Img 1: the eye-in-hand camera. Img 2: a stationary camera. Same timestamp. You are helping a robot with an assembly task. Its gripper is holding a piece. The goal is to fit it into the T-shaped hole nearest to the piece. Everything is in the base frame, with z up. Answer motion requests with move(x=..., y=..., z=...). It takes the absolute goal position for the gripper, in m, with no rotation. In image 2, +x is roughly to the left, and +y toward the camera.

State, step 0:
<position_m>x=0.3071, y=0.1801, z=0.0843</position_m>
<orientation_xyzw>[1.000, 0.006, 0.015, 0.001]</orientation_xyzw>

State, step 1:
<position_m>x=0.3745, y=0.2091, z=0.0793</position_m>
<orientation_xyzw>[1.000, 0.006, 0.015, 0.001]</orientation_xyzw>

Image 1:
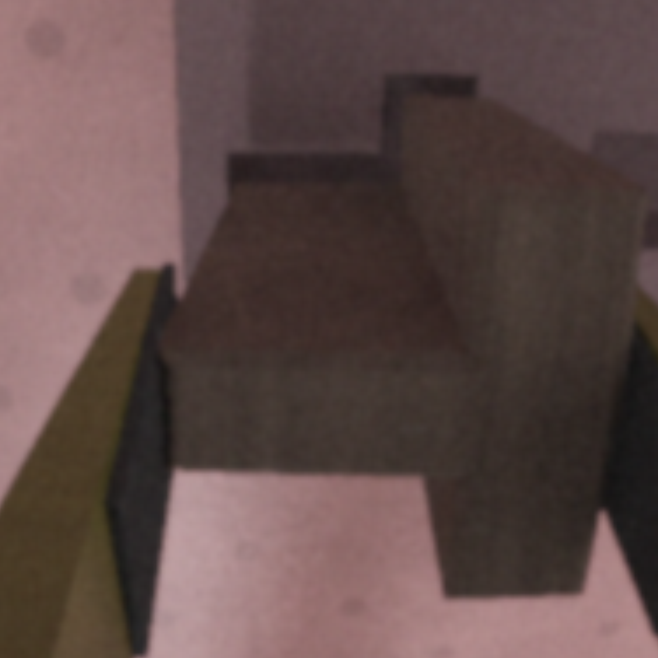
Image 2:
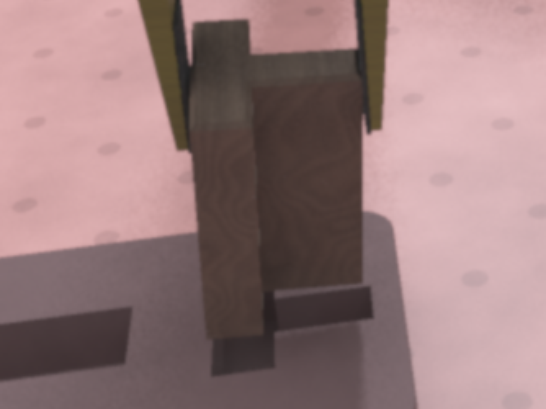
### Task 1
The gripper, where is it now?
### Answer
x=0.3745, y=0.2091, z=0.0793

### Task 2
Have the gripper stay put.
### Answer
move(x=0.3745, y=0.2091, z=0.0793)
